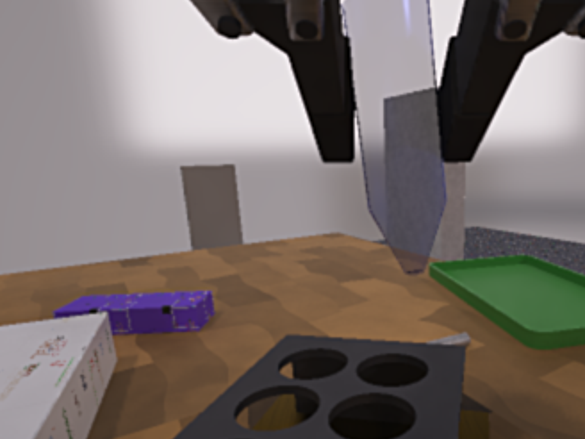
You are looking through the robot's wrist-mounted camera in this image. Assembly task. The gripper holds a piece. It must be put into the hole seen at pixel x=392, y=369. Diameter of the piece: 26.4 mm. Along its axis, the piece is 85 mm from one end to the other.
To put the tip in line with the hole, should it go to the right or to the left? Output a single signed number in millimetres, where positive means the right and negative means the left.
-8.9
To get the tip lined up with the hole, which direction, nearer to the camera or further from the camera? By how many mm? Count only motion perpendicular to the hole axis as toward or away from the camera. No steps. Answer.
further, 8.3 mm
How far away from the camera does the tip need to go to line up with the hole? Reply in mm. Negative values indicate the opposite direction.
8.3
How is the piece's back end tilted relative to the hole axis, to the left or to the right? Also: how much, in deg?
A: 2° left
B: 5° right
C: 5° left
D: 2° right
C
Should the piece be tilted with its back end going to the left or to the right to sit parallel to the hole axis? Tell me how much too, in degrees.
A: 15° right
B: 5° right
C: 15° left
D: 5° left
B
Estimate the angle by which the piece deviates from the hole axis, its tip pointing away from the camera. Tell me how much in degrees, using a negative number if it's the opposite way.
0
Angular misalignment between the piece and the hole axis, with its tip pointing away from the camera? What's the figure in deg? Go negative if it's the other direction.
0
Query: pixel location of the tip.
[414, 272]
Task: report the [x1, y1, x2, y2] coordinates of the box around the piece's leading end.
[405, 270, 424, 275]
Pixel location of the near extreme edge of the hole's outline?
[391, 387]
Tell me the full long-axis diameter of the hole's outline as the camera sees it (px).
72 px
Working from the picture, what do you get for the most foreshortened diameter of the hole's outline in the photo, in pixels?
34 px
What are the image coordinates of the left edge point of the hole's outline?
[356, 369]
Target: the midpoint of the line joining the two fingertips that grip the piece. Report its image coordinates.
[396, 127]
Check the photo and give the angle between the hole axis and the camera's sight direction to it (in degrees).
63°
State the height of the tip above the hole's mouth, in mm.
40.8 mm
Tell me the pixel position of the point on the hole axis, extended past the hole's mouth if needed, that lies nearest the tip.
[389, 267]
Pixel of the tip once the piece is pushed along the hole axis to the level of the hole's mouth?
[415, 379]
